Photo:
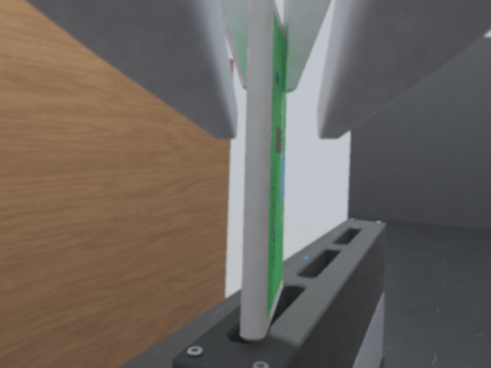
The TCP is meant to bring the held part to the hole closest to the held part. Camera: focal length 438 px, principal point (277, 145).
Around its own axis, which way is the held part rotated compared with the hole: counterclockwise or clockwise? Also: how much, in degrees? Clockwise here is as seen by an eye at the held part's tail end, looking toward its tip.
14° counterclockwise

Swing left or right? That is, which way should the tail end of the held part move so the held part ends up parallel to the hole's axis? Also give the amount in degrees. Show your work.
Tip at (264, 309)
50 mm back along its center line: (267, 175)
If it were straight, that would be at (269, 175)
The difference has a component of 1.9 px left
At about 2.67 px/mm, that's 1.9 / 2.67 = 0.7 mm
Its tail end leans asin(0.7 / 50) = 1° that way, so its tip points right
Answer: 1° right

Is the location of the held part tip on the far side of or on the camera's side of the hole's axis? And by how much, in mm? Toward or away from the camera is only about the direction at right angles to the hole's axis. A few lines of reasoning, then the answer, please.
Tip at (264, 309), hole at (272, 307)
Gap along the axis ≈ 1.7 mm
Pushed straight in, it lands at (264, 314)
Its miss has a component of 6.7 px towards the camera
Scale that way ≈ 1.04 px/mm
Offset = 6.7 / 1.04 = 6.4 mm
Answer: 6.4 mm to the camera's side

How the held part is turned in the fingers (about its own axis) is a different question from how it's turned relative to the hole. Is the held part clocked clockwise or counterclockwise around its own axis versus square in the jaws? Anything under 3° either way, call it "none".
clockwise

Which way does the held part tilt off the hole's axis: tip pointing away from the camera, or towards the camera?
towards

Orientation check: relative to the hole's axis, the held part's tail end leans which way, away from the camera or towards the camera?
away

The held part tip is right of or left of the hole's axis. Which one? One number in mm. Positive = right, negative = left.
-2.9

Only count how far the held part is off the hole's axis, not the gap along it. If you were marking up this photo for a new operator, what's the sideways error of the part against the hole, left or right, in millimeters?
Left, 2.9 mm
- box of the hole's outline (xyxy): [230, 283, 304, 341]
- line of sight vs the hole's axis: 69°
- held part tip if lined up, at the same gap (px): (272, 303)
